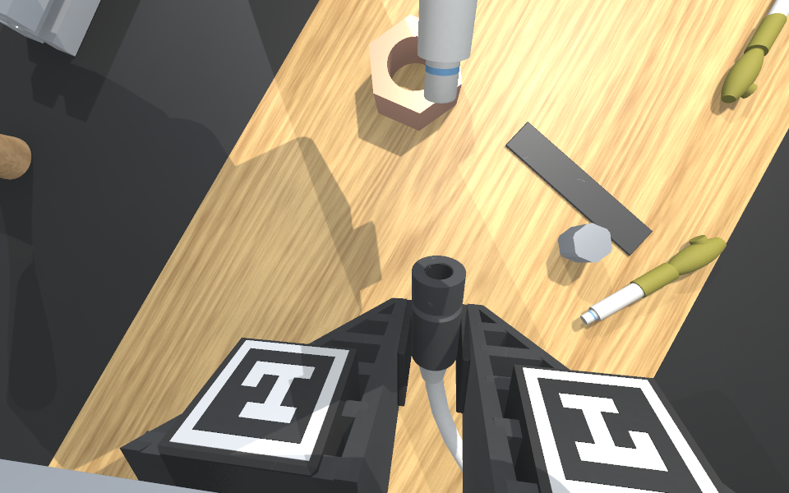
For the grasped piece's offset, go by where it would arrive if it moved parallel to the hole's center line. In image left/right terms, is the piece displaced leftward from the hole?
Yes

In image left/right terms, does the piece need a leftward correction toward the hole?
No

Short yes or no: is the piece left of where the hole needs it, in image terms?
Yes

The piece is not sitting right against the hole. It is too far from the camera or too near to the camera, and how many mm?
Too far from the camera, by 2 mm.

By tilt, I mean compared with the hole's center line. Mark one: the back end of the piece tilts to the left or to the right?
right

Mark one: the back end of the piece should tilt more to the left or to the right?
left

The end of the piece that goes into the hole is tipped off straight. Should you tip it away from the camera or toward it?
toward
